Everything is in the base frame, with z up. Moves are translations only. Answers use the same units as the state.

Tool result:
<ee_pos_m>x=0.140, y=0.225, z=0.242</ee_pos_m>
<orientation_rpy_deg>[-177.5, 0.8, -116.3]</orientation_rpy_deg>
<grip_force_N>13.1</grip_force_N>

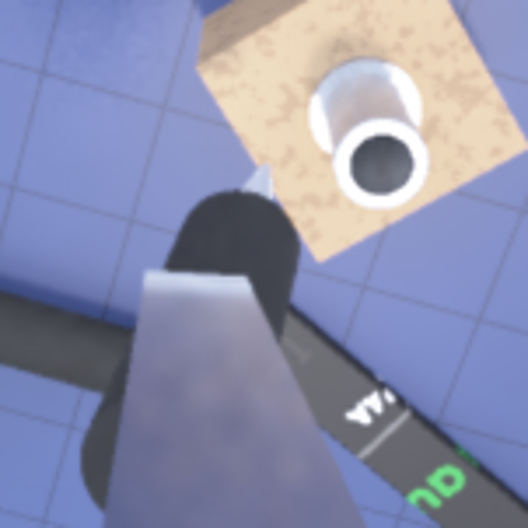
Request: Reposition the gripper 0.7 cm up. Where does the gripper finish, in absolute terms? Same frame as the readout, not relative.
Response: x=0.140, y=0.225, z=0.249
